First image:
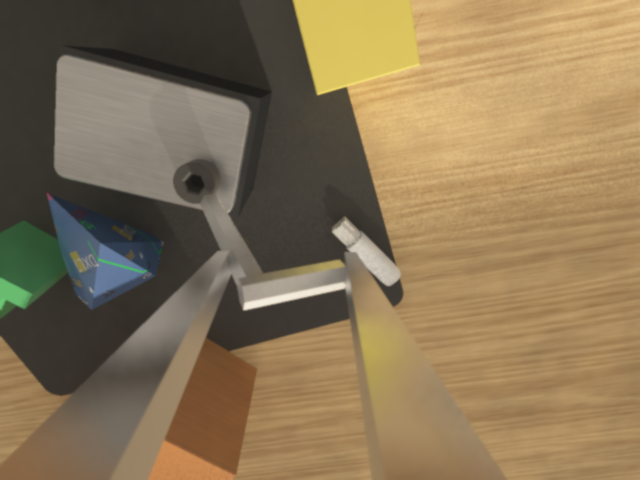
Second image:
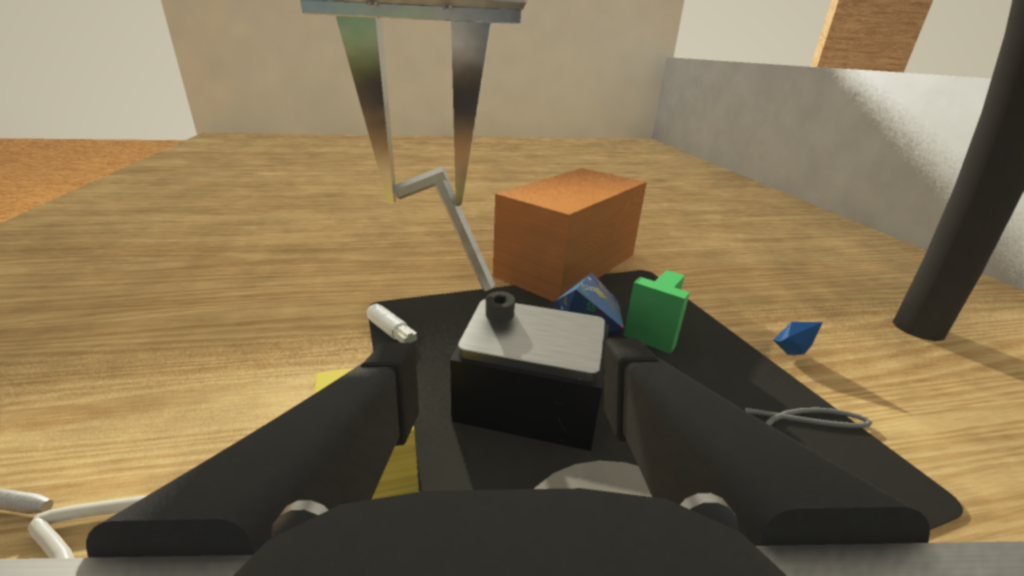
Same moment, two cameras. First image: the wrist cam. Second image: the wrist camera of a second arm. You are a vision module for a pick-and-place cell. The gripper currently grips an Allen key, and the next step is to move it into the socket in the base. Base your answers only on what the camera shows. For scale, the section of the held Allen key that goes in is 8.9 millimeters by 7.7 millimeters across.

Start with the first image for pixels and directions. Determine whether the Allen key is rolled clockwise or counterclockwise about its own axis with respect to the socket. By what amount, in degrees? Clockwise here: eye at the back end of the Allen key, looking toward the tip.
Counterclockwise, 14°
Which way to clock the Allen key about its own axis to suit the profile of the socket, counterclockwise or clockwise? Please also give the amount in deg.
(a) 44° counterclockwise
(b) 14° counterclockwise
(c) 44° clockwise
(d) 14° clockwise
d
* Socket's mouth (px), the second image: (500, 299)
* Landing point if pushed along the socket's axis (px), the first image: (212, 200)
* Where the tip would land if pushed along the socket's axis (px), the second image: (489, 292)
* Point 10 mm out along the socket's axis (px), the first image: (187, 188)
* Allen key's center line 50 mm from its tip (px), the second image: (457, 217)
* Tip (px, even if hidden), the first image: (210, 202)
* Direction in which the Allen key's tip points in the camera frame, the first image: [-0.40, -0.41, 0.82]
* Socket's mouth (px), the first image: (194, 183)
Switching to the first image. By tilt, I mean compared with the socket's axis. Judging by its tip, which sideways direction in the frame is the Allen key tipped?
Left
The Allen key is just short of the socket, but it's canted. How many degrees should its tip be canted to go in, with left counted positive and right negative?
-22°
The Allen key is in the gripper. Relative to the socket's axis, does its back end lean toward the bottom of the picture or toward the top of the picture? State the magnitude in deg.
Down, 6°
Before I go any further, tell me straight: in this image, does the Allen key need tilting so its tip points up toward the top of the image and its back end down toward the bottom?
No
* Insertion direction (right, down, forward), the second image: [-0.03, 0.84, 0.55]
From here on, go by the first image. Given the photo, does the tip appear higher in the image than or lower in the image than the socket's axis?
Lower
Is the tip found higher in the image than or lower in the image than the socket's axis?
Lower
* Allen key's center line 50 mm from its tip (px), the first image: (235, 250)
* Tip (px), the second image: (489, 287)
